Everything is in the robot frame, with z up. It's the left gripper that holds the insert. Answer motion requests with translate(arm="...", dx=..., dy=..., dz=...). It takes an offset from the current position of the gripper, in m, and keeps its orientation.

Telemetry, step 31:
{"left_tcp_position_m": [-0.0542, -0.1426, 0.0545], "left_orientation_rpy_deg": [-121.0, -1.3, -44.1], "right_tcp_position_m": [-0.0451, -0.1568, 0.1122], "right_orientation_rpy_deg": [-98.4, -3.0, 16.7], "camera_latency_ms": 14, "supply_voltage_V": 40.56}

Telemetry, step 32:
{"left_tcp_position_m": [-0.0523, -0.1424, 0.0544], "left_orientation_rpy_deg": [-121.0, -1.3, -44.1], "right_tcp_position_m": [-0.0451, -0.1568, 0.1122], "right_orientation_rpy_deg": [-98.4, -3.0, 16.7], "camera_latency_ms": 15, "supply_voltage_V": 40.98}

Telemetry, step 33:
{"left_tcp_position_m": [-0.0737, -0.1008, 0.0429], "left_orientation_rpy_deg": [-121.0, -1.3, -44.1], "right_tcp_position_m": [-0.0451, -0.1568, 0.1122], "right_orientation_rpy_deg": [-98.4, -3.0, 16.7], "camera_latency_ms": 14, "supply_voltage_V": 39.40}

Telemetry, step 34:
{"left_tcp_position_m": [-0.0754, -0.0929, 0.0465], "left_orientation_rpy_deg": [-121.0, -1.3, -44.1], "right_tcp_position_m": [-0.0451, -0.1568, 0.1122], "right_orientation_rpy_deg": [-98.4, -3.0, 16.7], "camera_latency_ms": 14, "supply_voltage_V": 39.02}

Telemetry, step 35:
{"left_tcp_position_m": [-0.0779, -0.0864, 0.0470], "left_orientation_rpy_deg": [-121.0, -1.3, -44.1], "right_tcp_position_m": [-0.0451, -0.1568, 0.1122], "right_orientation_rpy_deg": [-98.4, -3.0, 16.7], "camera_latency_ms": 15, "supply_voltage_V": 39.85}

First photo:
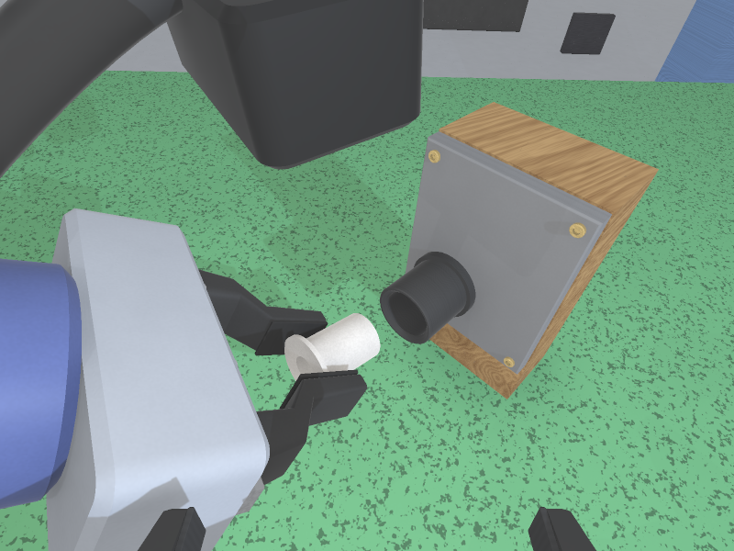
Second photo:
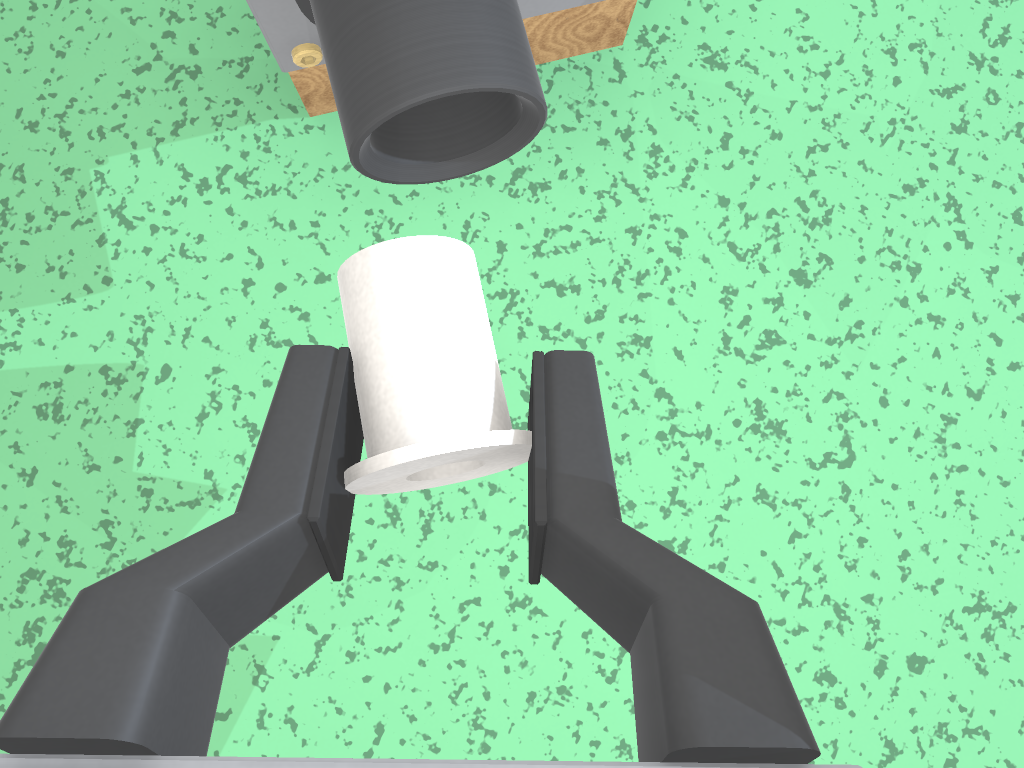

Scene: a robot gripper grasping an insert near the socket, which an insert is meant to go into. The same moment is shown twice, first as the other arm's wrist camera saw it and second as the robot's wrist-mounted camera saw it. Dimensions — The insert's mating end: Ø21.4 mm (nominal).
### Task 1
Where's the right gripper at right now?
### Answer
[-0.0451, -0.1568, 0.1122]

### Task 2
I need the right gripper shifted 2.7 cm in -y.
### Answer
translate(arm="right", dx=0.0000, dy=-0.0270, dz=0.0000)
